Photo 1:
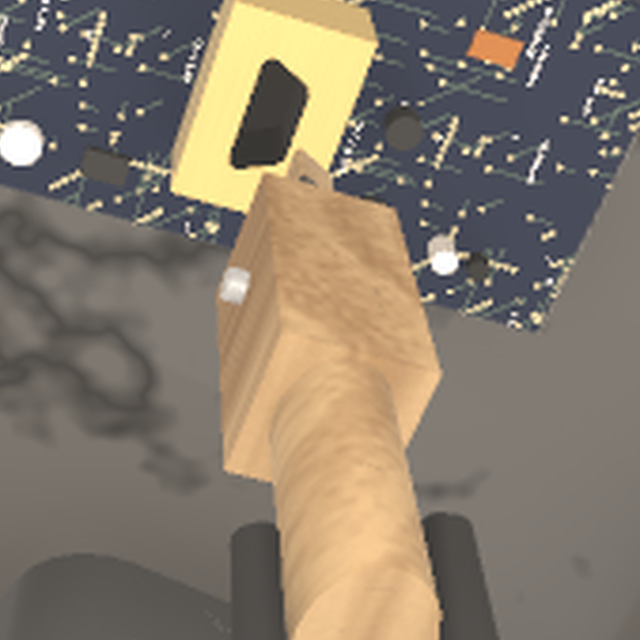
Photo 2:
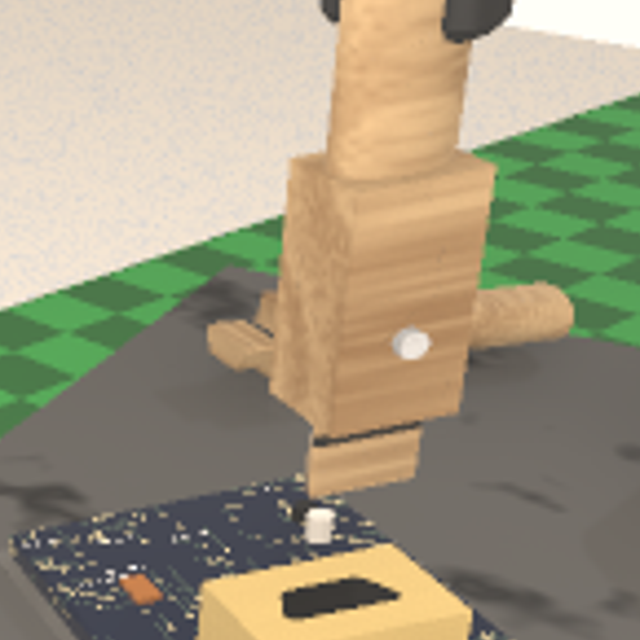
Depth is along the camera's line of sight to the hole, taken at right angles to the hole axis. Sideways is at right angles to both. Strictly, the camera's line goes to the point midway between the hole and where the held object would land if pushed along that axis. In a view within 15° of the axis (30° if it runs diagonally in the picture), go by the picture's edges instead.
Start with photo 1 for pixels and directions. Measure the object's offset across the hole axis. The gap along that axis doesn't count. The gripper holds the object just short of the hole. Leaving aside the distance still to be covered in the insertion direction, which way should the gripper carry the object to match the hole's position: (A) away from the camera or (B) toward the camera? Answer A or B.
B

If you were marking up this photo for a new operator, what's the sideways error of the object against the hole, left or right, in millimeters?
Right, 2.5 mm

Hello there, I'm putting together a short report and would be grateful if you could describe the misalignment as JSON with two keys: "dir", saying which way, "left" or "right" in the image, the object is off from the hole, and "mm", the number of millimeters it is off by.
{"dir": "right", "mm": 2.5}
